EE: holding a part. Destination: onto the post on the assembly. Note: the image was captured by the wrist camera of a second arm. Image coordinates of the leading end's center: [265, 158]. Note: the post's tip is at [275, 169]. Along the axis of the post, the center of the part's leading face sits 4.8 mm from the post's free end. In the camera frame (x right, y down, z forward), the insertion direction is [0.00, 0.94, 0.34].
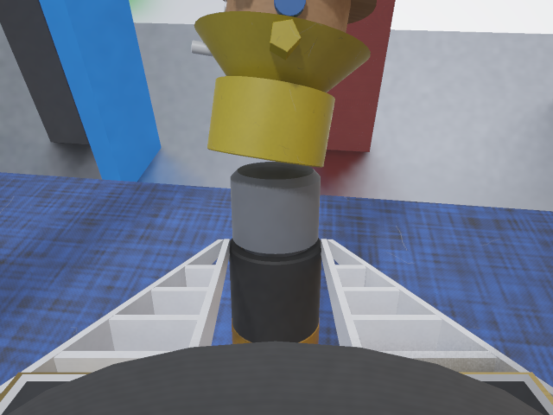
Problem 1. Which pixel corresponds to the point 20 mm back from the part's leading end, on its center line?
[277, 78]
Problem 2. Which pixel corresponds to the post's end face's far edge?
[274, 161]
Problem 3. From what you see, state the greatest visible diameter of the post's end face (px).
77
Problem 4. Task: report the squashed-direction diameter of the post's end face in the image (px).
18
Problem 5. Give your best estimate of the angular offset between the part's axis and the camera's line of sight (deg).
88.4
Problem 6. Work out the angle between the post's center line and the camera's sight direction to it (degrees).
76.6
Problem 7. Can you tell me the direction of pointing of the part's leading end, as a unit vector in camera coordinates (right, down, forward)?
[-0.16, 0.97, 0.16]
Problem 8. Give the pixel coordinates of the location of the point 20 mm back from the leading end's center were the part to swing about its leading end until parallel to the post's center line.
[264, 75]
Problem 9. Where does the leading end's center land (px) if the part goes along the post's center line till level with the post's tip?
[265, 176]
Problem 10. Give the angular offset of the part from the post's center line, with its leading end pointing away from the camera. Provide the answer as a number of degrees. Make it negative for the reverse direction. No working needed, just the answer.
-10.3
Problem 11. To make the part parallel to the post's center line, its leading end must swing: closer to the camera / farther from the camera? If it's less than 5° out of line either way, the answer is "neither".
farther
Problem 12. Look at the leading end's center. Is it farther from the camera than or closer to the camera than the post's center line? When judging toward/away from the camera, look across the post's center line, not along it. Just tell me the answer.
closer
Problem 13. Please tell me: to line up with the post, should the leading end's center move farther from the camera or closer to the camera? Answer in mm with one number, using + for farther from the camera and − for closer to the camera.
7
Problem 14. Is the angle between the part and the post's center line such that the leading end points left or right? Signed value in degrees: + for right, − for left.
-9.1
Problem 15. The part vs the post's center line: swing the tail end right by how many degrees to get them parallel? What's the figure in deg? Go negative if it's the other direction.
-9.1
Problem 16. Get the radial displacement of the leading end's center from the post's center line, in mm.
8
